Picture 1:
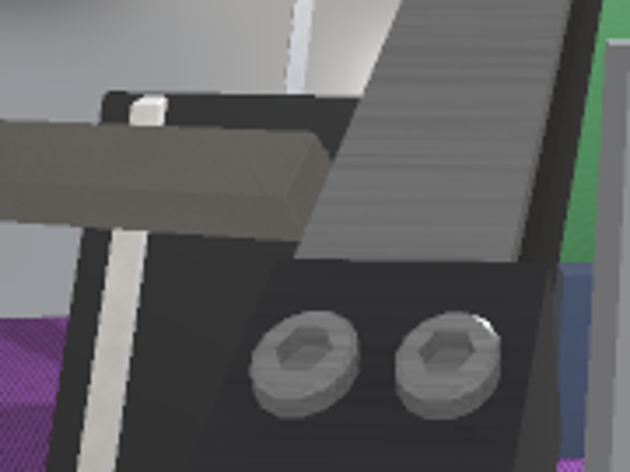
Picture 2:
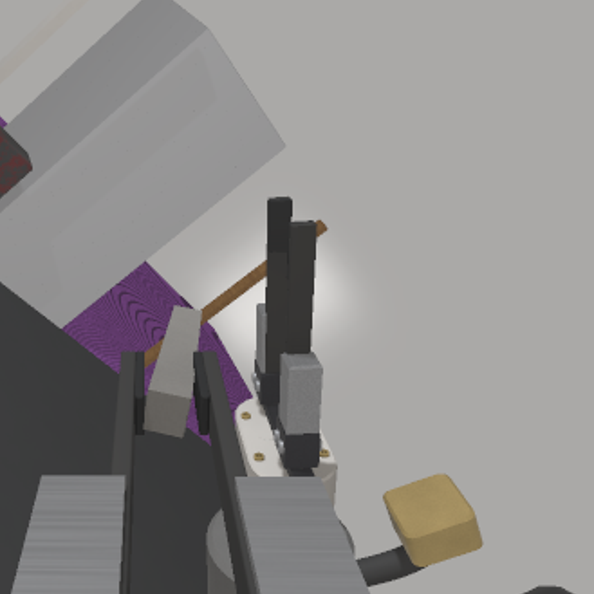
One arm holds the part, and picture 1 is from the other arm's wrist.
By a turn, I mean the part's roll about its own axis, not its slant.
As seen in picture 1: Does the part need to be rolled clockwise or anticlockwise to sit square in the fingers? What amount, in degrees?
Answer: 11 deg clockwise

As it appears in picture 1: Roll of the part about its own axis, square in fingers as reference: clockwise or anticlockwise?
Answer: anticlockwise

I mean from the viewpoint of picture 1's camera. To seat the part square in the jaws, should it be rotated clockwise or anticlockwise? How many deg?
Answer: 11 deg clockwise

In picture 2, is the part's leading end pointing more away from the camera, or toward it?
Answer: away
